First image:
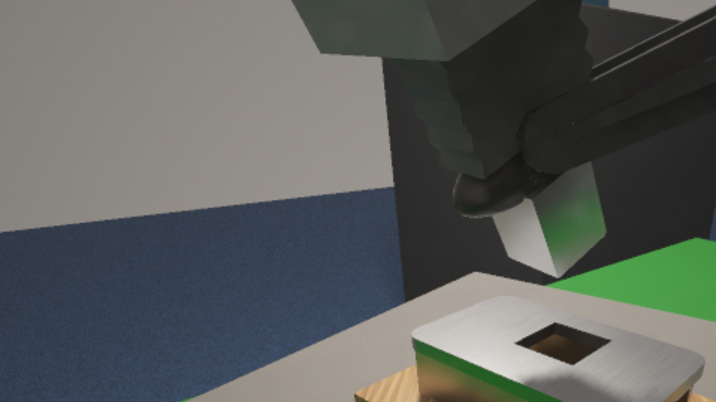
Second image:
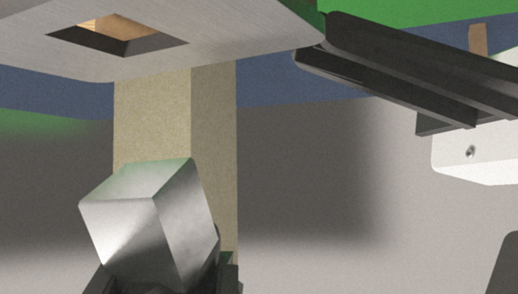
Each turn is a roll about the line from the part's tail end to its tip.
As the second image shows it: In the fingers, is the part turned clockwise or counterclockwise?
clockwise
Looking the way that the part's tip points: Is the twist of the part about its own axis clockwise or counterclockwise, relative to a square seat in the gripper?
counterclockwise
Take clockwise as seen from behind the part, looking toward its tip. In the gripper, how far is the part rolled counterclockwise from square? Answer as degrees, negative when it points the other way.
19
